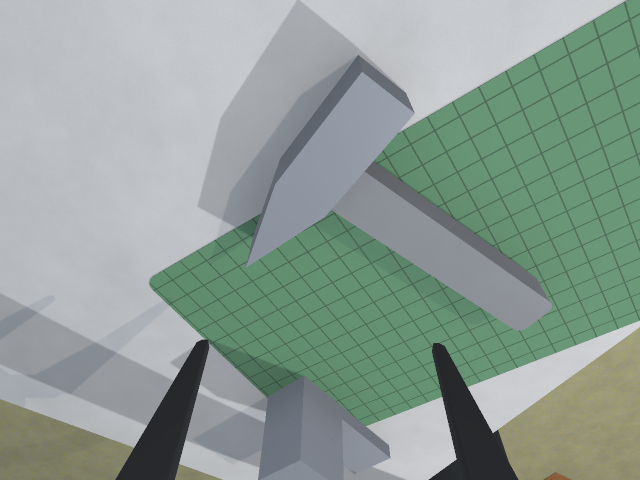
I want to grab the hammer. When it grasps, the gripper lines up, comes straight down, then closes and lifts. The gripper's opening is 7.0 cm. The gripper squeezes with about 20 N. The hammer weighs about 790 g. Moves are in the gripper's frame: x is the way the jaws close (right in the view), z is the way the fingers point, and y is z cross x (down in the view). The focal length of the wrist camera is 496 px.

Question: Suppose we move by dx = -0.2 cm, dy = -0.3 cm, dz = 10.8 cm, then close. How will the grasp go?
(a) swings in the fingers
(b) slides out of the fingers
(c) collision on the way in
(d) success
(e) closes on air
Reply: e
